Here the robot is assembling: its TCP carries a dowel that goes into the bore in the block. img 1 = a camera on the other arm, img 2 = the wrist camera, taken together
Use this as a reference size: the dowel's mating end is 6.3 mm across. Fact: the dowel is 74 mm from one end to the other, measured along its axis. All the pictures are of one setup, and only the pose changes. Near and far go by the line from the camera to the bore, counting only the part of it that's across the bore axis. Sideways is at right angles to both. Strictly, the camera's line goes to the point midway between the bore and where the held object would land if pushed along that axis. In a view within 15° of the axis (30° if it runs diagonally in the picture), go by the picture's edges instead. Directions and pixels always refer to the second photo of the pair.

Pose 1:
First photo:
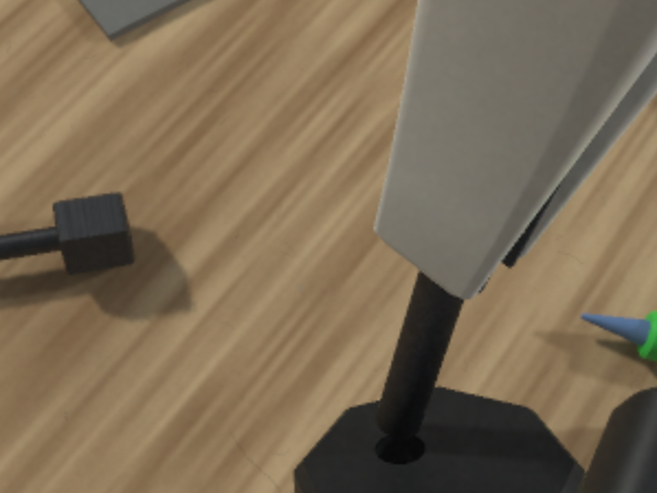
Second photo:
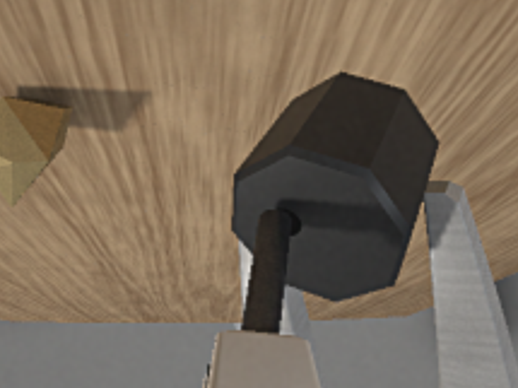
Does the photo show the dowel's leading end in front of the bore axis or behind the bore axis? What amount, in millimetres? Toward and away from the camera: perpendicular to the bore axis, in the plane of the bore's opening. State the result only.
1.6 mm in front

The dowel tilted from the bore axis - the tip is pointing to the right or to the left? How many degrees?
17 degrees left
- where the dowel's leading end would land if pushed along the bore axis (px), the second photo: (280, 212)
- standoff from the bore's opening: 2.7 mm

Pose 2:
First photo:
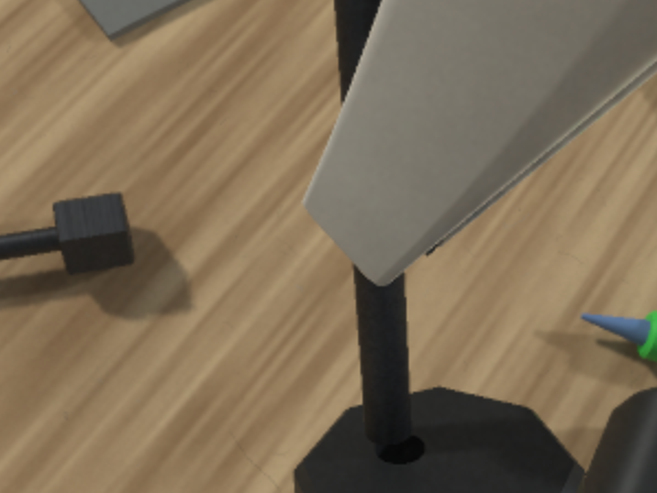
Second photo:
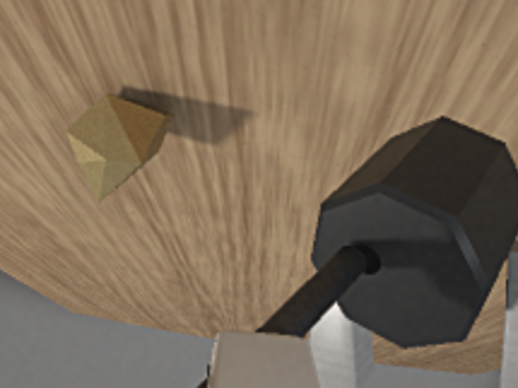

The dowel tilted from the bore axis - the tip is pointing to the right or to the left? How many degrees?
2 degrees right

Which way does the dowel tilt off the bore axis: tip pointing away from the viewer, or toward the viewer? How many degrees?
0 degrees
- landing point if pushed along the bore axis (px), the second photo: (357, 253)
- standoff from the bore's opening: 2.0 mm

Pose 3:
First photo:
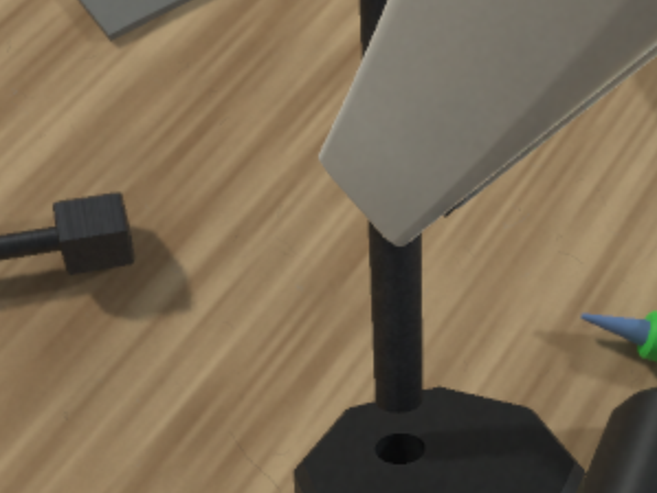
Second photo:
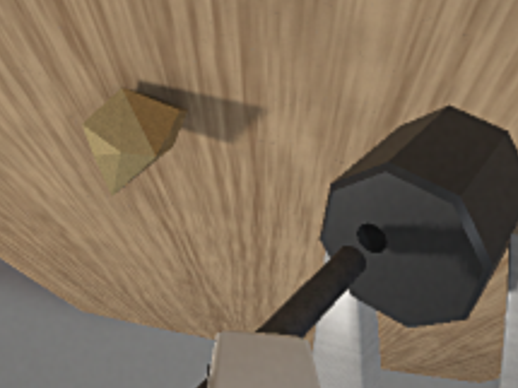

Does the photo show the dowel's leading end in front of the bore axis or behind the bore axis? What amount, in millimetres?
0.0 mm

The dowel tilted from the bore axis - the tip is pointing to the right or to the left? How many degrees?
0 degrees

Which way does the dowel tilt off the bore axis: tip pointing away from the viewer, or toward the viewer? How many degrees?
0 degrees
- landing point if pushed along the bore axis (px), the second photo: (371, 238)
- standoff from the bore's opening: 8.0 mm

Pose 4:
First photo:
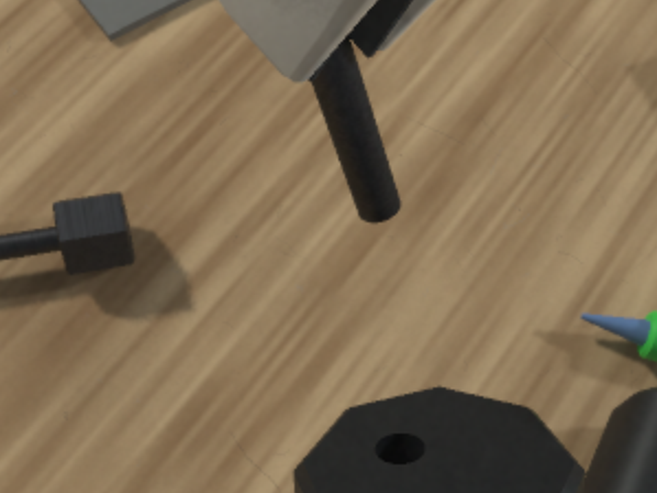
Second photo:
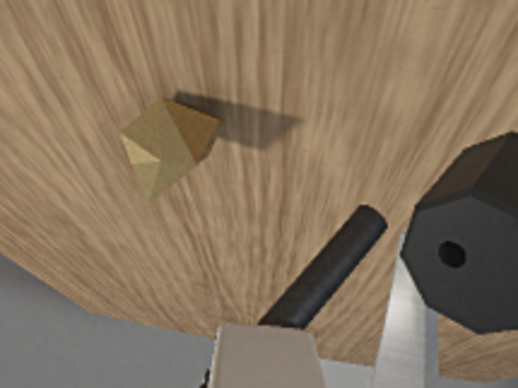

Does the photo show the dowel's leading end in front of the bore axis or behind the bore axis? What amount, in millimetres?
15.4 mm in front

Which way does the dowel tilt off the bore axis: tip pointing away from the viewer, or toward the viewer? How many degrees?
21 degrees toward
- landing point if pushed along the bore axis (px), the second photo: (429, 159)
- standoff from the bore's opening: 25.2 mm

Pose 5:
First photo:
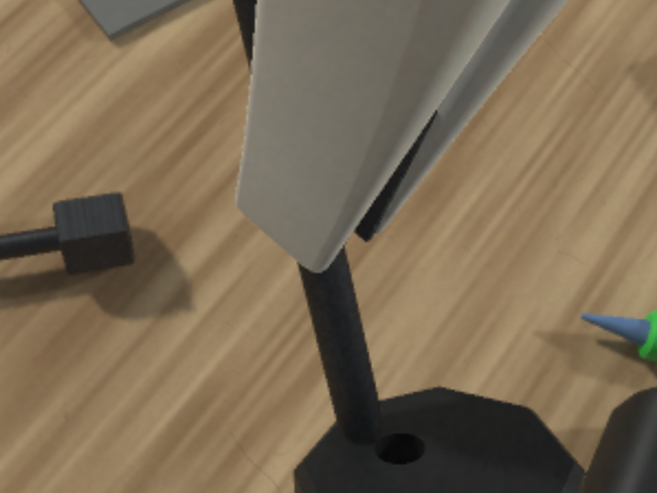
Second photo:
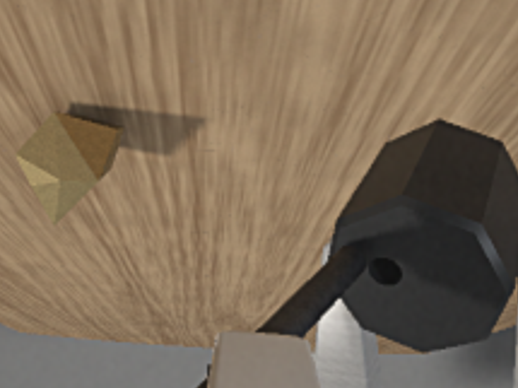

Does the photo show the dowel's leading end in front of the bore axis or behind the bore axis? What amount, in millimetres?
0.3 mm in front

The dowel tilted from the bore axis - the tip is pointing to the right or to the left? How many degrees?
10 degrees right
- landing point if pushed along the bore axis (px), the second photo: (354, 254)
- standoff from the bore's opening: 1.6 mm
